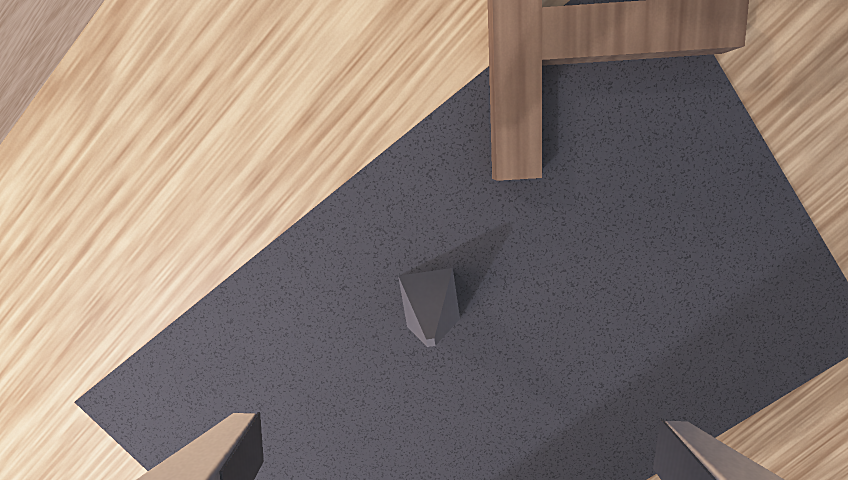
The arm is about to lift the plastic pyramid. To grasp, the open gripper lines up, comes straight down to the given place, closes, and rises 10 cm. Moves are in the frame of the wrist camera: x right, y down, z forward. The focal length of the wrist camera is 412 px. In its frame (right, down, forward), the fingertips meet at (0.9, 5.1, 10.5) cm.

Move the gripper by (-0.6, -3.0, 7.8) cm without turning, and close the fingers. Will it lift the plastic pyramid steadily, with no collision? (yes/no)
no

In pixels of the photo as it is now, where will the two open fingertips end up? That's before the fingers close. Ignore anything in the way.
(317, 285) and (542, 289)

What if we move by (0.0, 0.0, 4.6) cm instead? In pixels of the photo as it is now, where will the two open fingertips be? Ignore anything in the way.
(311, 376) and (585, 381)

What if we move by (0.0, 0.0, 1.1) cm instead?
(277, 418) and (634, 425)
